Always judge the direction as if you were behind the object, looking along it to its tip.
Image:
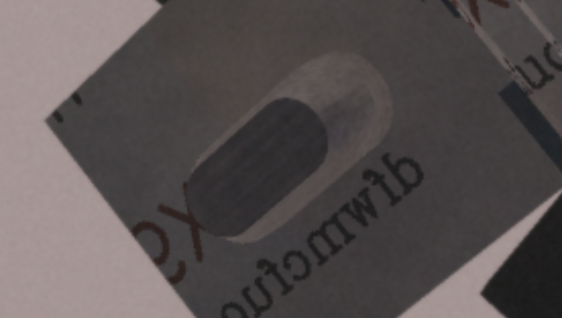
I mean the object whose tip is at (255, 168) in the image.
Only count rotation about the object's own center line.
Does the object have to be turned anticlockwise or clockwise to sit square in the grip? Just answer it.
clockwise

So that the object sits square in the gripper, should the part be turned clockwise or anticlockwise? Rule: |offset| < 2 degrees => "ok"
clockwise
